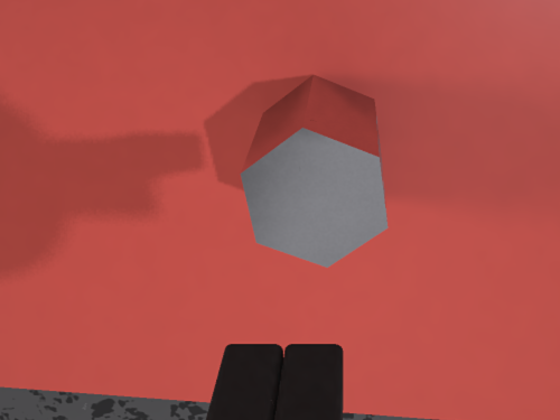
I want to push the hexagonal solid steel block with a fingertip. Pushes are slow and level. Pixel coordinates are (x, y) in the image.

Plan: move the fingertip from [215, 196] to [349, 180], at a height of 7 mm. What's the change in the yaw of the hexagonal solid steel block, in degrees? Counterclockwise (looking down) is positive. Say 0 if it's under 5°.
58
